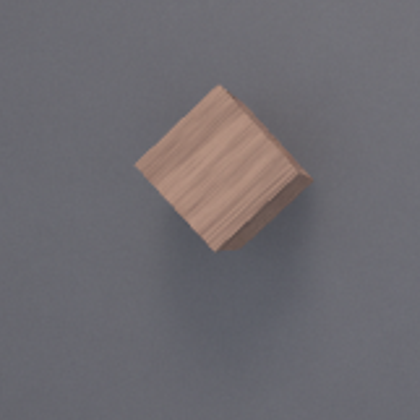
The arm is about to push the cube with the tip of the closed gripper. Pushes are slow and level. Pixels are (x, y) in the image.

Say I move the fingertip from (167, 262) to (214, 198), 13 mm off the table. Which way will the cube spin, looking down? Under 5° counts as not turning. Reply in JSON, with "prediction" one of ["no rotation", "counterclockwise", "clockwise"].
{"prediction": "no rotation"}

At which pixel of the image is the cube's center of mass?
(230, 173)
